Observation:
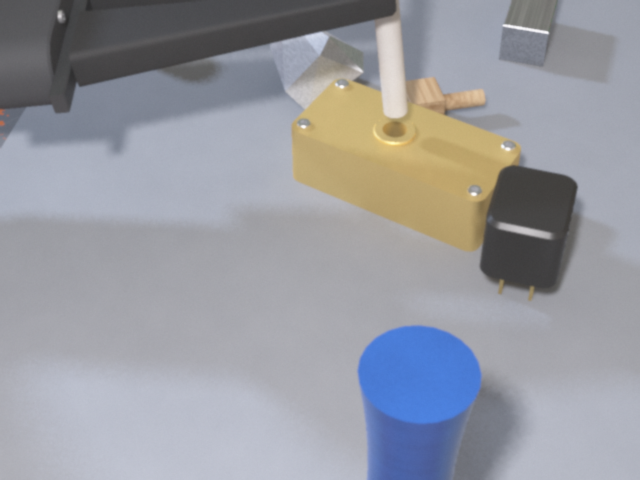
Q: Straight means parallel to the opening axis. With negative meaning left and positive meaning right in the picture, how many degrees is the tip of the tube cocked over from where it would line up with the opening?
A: 6°
